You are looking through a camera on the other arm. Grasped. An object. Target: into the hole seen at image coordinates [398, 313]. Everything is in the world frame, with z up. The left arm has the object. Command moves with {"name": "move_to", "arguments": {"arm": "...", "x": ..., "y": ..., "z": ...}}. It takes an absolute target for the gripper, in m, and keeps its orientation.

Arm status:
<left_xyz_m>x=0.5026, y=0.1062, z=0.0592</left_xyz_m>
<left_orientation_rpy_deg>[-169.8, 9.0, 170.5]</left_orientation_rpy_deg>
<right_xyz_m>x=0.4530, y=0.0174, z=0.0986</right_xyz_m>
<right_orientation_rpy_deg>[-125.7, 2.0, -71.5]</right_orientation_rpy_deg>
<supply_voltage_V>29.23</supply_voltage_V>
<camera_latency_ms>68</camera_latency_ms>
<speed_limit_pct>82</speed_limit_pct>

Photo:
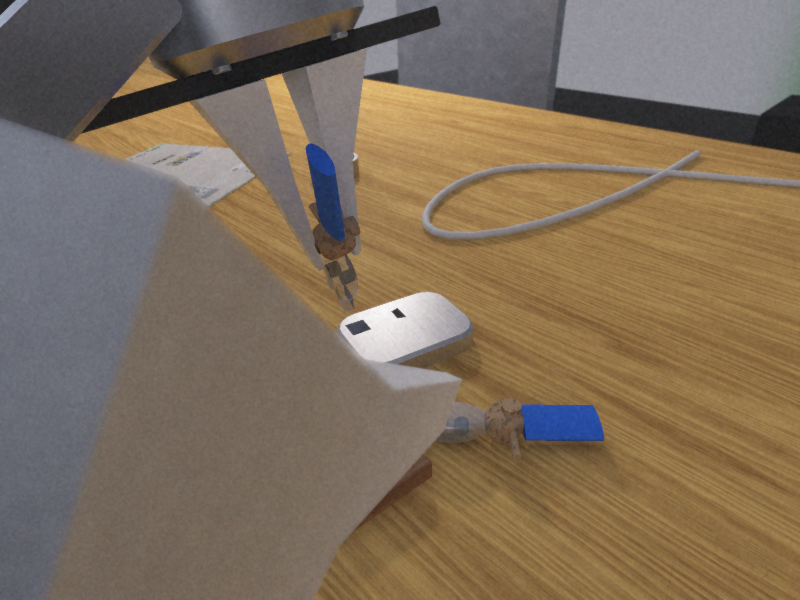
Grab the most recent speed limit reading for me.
82%
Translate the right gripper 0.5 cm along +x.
{"name": "move_to", "arguments": {"arm": "right", "x": 0.4580, "y": 0.0174, "z": 0.0986}}
